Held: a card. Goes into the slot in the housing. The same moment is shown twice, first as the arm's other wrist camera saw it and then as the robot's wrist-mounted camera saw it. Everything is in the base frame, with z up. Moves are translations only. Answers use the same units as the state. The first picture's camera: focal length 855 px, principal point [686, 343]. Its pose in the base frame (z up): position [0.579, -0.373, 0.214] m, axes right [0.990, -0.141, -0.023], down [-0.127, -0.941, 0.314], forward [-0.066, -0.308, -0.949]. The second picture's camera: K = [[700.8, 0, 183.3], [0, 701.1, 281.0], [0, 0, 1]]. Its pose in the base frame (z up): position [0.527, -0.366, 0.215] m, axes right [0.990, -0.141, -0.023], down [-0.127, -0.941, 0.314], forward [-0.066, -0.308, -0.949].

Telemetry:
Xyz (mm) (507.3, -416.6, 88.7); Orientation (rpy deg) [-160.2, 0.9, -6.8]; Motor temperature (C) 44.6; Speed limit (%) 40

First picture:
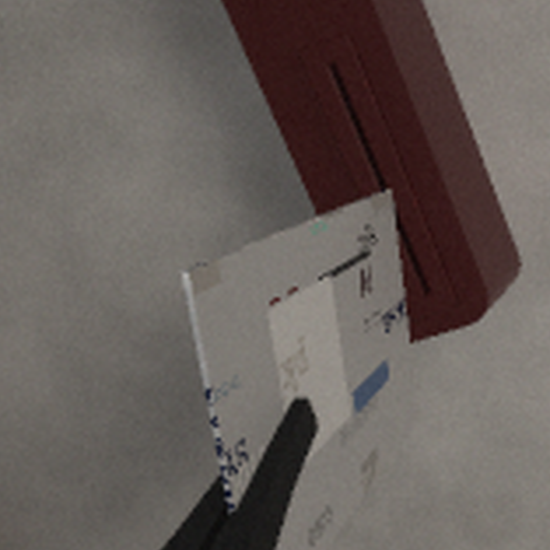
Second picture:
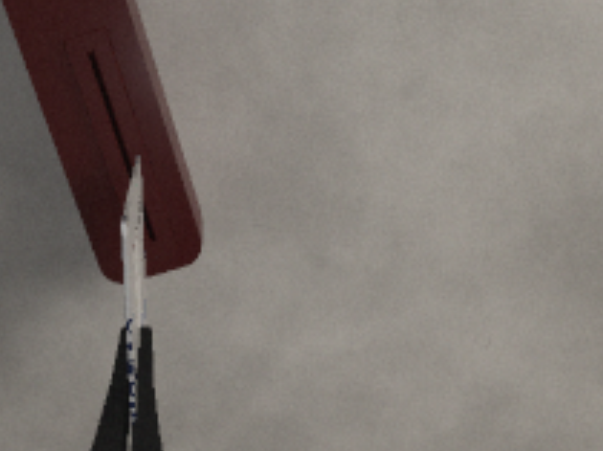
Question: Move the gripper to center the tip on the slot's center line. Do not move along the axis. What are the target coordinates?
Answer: (505.3, -389.3, 88.7)

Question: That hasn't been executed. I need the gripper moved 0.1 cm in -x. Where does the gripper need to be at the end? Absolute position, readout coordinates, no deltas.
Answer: (506.3, -416.6, 88.7)
